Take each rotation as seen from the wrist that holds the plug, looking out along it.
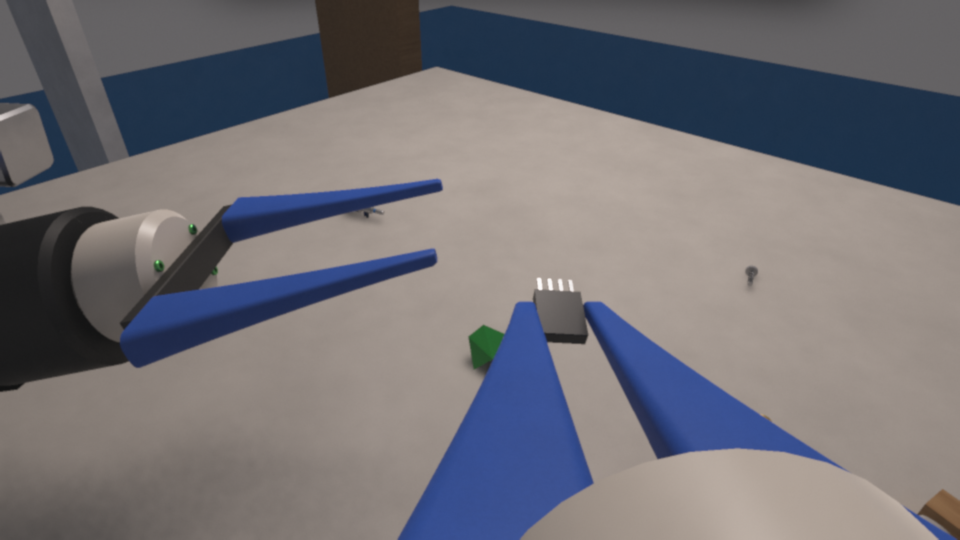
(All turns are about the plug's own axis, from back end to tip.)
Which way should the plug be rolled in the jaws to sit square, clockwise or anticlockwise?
anticlockwise
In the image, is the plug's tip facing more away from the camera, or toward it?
away
